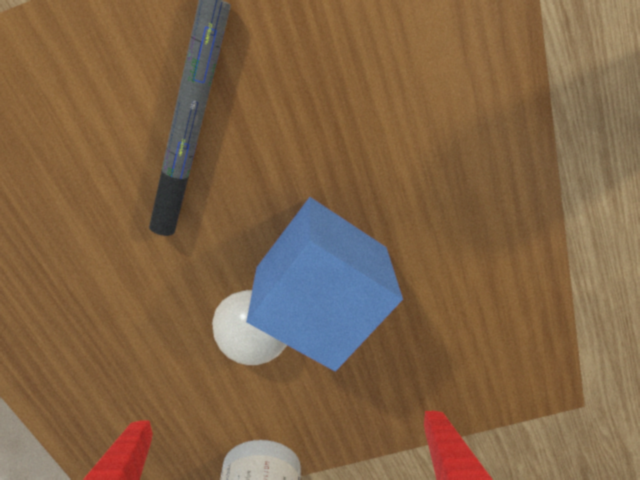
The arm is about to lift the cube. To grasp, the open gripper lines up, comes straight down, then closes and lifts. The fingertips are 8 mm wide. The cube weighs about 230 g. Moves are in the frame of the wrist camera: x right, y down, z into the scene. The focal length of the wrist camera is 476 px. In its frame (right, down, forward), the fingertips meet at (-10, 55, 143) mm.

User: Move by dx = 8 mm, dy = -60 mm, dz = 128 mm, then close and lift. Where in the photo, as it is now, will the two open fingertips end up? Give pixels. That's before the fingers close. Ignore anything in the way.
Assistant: (245, 233) and (389, 229)

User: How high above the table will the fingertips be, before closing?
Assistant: 42 mm

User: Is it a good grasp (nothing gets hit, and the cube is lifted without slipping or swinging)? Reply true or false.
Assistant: false
